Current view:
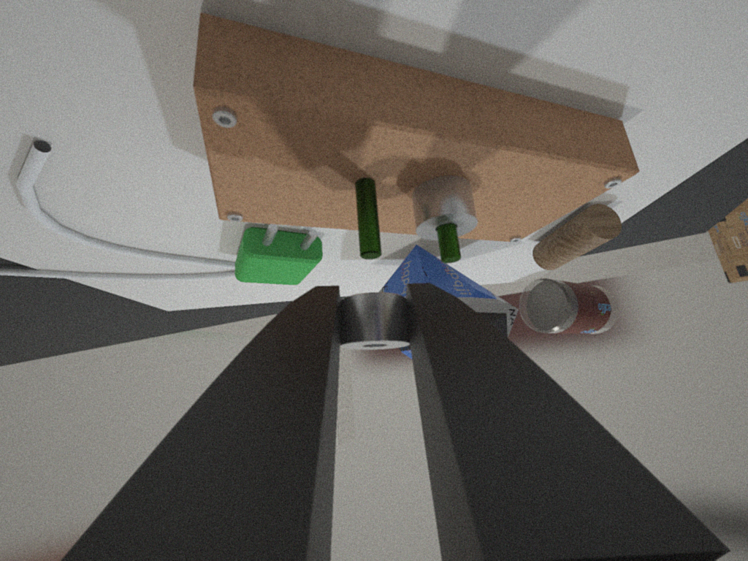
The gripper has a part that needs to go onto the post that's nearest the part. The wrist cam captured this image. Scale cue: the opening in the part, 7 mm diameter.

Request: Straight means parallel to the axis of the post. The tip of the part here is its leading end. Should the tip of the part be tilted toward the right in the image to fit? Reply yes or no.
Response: no

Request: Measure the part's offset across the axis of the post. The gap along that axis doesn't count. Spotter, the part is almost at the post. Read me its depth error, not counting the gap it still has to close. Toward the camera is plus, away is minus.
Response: -6.4 mm
